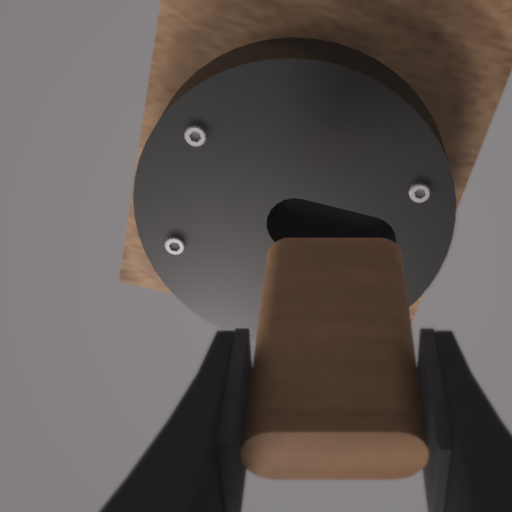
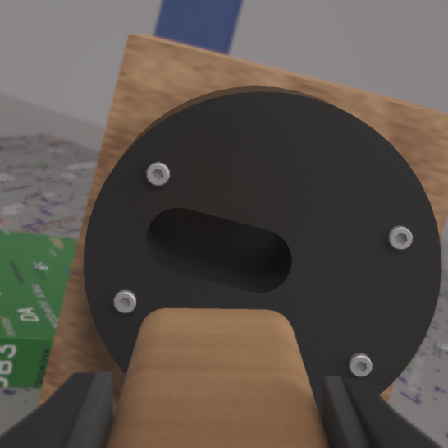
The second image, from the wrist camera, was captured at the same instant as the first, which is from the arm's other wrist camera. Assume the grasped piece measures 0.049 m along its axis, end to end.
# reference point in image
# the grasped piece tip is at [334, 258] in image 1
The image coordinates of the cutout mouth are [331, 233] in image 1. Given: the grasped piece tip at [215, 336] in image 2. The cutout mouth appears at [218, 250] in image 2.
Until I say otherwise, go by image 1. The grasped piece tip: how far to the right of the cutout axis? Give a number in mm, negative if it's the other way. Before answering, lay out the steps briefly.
Tip at [334, 258], cutout at [331, 233]
Gap along the axis ≈ 23.8 mm
Pushed straight in, it lands at [335, 203]
Its miss has a component of 3.3 px right
Scale that way ≈ 4.56 px/mm
Offset = 3.3 / 4.56 = 0.7 mm
So: 0.7
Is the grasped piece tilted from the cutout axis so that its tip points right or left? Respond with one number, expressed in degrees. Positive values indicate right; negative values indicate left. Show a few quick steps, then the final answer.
Tip at [334, 258]
30 mm back along its center line: [334, 363]
If it were straight, that would be at [332, 355]
The difference has a component of 2.5 px right
At about 6.36 px/mm, that's 2.5 / 6.36 = 0.4 mm
Its rear end leans asin(0.4 / 30) = 1° that way, so its tip points left
So: -1
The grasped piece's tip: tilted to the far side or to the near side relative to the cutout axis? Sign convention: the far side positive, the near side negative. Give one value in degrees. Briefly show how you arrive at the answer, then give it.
If it were straight, the grasped piece would be seen about 30° from end-on
It's seen about 33° from end-on
Its rear end leans 33 - 30 = 3° to the far side, so its tip points to the near side
So: -3
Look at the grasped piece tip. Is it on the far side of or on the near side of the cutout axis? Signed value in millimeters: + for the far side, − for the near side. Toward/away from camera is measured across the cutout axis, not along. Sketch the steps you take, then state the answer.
Image 1: tip at [334, 258], cutout at [331, 233]
Image 2: tip at [215, 336], cutout at [218, 250]
Let g be the gap along the axis, d the offset away from image 1's camera, and s the offset to the right in image 1
s ≈ 0.7 mm
In image 1 it looks 4.7 mm out along the axis: 0.48 g + 0.88 d = 4.7
In image 2 it looks 14.1 mm out along the axis: 0.29 g - 0.95 d - 0.08 s = 14.1
Solving: g = 23.8 mm, d = -7.6 mm
So: -7.6
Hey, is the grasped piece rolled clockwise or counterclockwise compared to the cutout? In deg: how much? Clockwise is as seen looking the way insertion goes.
15° counterclockwise
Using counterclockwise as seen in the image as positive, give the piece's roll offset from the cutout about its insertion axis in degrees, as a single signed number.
15
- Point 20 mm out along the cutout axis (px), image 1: [330, 281]
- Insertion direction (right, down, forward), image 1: [0.01, -0.51, 0.86]
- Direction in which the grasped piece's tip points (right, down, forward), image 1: [0.00, -0.56, 0.83]
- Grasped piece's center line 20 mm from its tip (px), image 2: [216, 388]
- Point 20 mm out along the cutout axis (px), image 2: [220, 285]
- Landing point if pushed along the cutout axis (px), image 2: [214, 287]
